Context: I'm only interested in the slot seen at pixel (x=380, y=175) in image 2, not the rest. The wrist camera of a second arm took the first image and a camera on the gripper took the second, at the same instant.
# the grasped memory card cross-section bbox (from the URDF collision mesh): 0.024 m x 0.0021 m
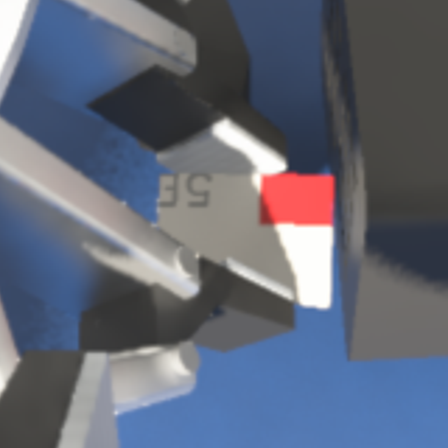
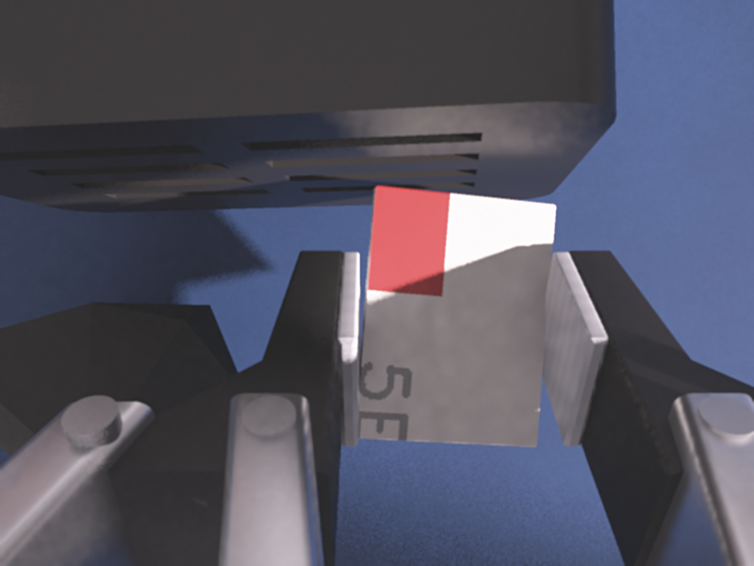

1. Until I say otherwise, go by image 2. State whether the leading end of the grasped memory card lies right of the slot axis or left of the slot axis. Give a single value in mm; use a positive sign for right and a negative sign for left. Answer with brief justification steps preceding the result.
Leading end at [465, 196], slot at [380, 175]
Gap along the axis ≈ 3.4 mm
Pushed straight in, it lands at [465, 170]
Its miss has a component of 85.0 px right
Scale that way ≈ 7.54 px/mm
Offset = 85.0 / 7.54 = 11.3 mm
Answer: +11.3
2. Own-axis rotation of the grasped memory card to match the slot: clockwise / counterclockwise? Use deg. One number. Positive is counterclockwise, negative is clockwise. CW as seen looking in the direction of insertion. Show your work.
Across its leading end, its midline runs from [375, 186] to [552, 205]
Matched to the slot, that would run from [374, 190] to [559, 202]
So it's rolled about 16° clockwise
Answer: +16
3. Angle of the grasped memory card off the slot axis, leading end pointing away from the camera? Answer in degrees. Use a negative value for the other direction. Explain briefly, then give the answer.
Leading end at [465, 196]
30 mm back along its center line: [447, 425]
If it were straight, that would be at [469, 427]
The difference has a component of 0.6 px away from the camera
At about 1.49 px/mm, that's 0.6 / 1.49 = 0.4 mm
Its back end leans asin(0.4 / 30) = 1° that way, so its leading end points towards the camera
Answer: -1
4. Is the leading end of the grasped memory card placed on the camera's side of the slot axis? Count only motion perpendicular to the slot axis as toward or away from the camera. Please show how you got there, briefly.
Image 2: leading end at [465, 196], slot at [380, 175]
Image 1: leading end at [331, 240], slot at [344, 194]
Let g be the gap along the axis, d the offset away from image 2's camera, and s the offset to the right in image 2
s ≈ 11.3 mm
In image 2 it looks 2.8 mm out along the axis: 0.98 g + 0.19 d - 0.01 s = 2.8
In image 1 it looks 8.2 mm across the axis (down is positive): 0.56 d + 0.83 s = 8.2
Solving: g = 3.4 mm, d = -2.1 mm
Answer: yes
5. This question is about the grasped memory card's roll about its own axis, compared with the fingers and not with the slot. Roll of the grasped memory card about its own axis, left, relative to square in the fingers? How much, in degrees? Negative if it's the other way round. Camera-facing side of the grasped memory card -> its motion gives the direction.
-9
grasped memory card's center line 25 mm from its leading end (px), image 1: [195, 237]
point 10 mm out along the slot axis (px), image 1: [291, 197]
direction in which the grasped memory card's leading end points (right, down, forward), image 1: [1.00, 0.03, -0.05]
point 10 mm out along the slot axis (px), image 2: [381, 249]
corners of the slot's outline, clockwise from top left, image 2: [284, 176], [477, 169], [476, 175], [291, 181]
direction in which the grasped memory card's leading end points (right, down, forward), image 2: [0.08, -1.00, 0.02]
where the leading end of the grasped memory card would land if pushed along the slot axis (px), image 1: [349, 240]
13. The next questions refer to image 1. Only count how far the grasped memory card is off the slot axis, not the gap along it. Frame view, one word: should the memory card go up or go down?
up
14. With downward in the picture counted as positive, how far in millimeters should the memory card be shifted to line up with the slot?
-8.4 mm
